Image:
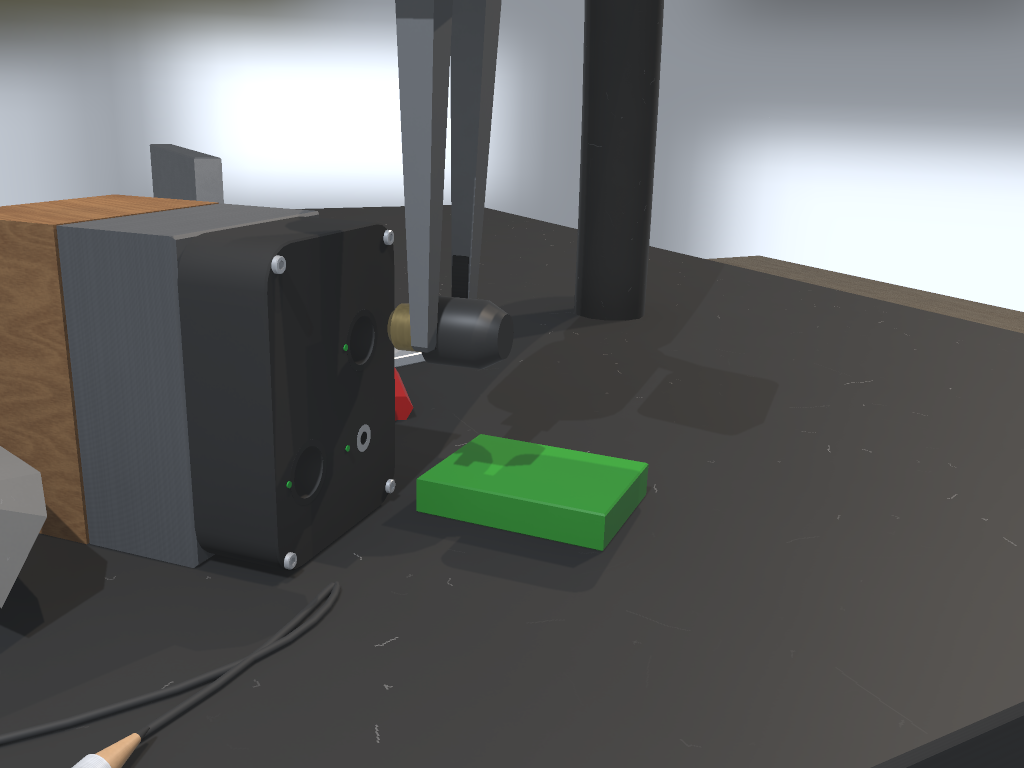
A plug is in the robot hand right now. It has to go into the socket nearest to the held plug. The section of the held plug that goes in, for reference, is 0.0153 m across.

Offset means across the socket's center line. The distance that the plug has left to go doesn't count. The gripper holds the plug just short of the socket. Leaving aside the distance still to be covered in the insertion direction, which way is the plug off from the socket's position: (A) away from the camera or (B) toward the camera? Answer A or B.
A

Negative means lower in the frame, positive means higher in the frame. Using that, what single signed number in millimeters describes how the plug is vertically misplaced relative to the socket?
+5.9 mm

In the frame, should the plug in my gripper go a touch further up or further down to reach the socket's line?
down

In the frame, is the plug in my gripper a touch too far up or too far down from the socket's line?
up
